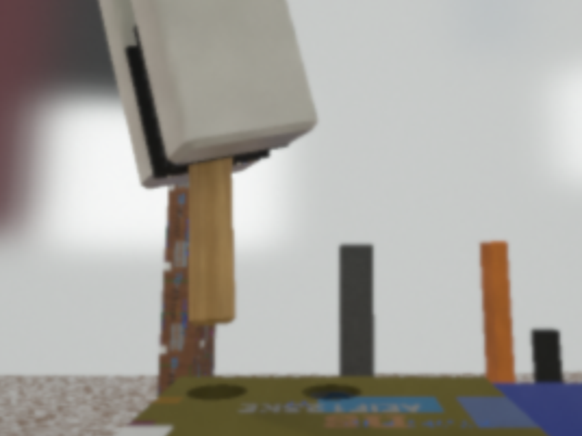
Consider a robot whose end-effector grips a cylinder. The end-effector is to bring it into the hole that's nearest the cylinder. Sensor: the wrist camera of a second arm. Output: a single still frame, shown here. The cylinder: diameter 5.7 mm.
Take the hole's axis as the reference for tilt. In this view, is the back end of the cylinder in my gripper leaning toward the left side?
Yes

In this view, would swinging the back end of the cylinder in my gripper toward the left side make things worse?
Yes

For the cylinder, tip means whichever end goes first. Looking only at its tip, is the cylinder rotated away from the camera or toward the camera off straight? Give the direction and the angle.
Toward the camera, 8°

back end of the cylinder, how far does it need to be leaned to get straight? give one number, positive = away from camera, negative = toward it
-8°

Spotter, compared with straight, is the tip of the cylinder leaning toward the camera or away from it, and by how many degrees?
Toward the camera, 8°

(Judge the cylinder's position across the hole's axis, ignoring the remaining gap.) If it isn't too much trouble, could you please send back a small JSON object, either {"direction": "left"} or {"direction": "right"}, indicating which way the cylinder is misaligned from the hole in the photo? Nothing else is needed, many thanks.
{"direction": "left"}
